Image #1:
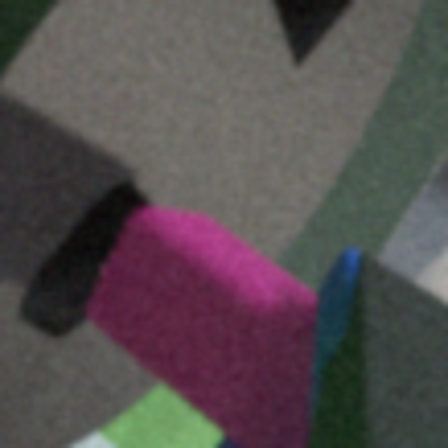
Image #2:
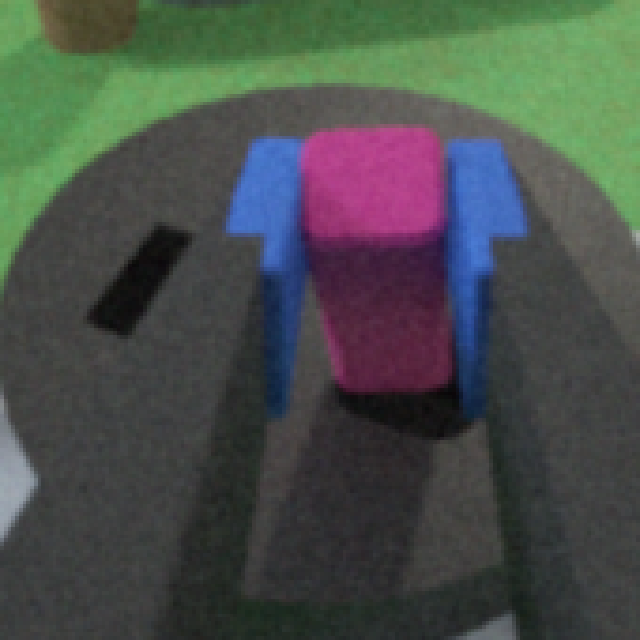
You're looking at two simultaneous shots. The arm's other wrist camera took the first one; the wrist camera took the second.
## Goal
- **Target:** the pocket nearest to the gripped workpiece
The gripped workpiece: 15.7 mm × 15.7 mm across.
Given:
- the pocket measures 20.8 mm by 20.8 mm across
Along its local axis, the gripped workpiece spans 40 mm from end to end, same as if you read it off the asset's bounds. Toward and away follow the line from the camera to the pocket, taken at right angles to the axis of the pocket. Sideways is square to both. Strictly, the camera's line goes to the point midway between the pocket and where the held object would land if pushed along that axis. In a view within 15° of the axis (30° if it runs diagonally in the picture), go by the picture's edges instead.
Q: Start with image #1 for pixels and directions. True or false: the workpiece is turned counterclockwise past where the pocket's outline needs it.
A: True
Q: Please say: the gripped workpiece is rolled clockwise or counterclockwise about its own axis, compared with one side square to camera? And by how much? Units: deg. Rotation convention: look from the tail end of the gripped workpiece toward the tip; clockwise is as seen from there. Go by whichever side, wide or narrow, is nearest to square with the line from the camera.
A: Counterclockwise, 20.0 degrees
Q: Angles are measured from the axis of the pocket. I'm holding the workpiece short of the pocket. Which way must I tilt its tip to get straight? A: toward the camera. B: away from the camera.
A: A
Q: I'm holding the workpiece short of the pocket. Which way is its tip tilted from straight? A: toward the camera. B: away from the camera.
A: B
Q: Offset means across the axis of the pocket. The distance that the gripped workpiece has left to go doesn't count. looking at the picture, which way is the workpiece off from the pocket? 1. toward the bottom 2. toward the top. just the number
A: 2
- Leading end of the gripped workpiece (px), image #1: (145, 264)
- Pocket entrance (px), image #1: (92, 262)
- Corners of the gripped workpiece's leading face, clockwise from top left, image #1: (134, 208), (205, 219), (155, 314), (82, 312)
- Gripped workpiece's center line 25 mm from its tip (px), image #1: (298, 384)
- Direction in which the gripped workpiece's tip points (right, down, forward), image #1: [-0.74, -0.48, 0.48]
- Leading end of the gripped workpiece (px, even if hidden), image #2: (393, 341)
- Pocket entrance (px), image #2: (418, 371)
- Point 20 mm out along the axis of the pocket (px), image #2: (422, 282)
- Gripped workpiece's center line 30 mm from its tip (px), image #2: (377, 228)
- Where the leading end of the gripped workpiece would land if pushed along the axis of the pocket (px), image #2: (392, 364)
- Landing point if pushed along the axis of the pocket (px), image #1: (112, 237)
